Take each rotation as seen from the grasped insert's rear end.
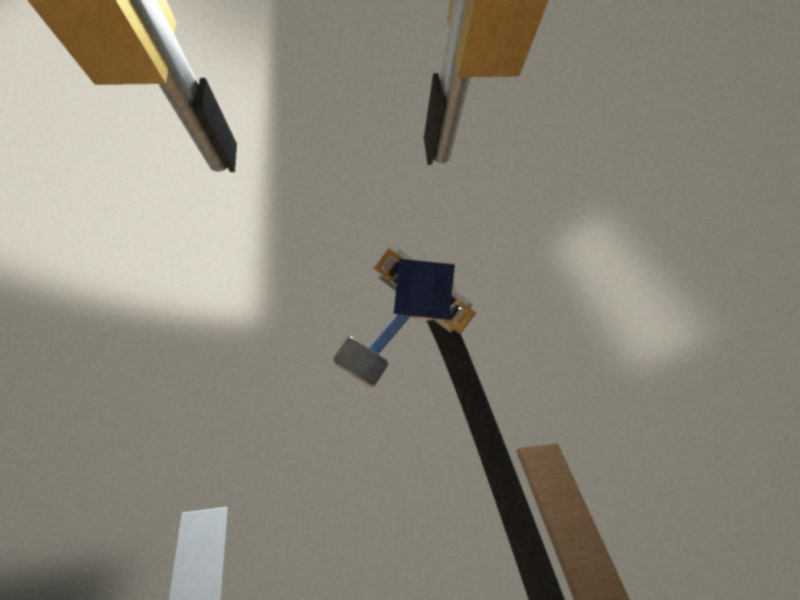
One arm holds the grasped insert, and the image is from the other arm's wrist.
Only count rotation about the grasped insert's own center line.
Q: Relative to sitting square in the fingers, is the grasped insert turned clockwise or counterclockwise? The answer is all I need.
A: clockwise
